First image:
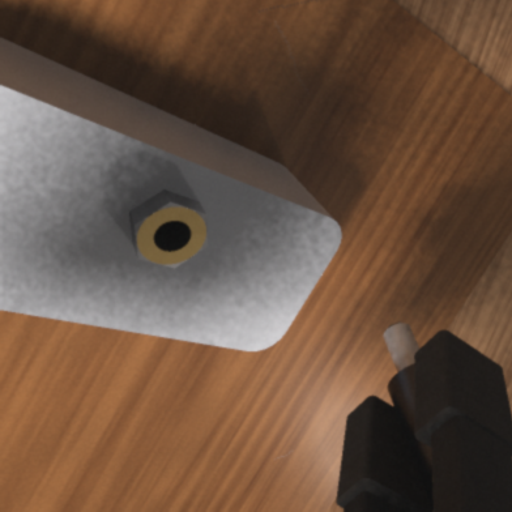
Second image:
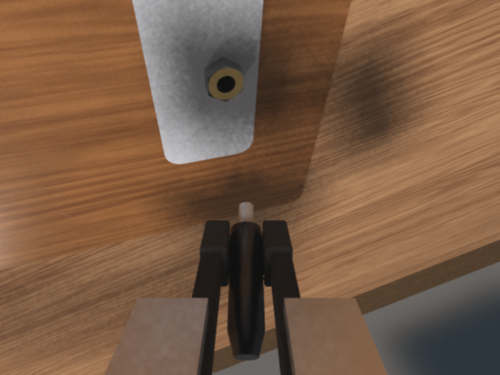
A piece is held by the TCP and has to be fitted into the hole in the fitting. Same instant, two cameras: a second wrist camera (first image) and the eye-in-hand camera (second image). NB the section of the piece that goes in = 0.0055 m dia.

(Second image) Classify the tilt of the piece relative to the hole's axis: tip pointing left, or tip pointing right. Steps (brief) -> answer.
Tip at x=246, y=204
50 mm back along its center line: x=246, y=349
If it were straight, that would be at x=296, y=341
The difference has a component of 49.4 px left
At about 3.54 px/mm, that's 49.4 / 3.54 = 14.0 mm
Its back end leans asin(14.0 / 50) = 16° that way, so its tip points right
Answer: right

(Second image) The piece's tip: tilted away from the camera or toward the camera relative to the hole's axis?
away

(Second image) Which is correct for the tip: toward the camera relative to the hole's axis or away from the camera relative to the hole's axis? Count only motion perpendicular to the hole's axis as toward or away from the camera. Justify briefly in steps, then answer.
The second image: tip at x=246, y=204, hole at x=226, y=84
The first image: tip at x=395, y=328, hole at x=172, y=236
Let g be the gap along the axis, d the offset away from the second image's camera, and s the offset to the right in the second image
s ≈ -8.9 mm
In the second image it looks 41.7 mm out along the axis: 0.59 g + 0.8 d + 0.05 s = 41.7
In the first image it looks 29.2 mm across the axis (right is positive): 0.86 d + 0.51 s = 29.2
Solving: g = 18.2 mm, d = 39.2 mm
Answer: away
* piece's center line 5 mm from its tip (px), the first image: x=404, y=350
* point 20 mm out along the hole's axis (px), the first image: x=204, y=303
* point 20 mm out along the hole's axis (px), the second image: x=244, y=125
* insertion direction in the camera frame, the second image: [-0.29, -0.75, 0.60]
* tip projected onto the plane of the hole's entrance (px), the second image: x=233, y=169
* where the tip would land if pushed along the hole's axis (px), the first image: x=352, y=277
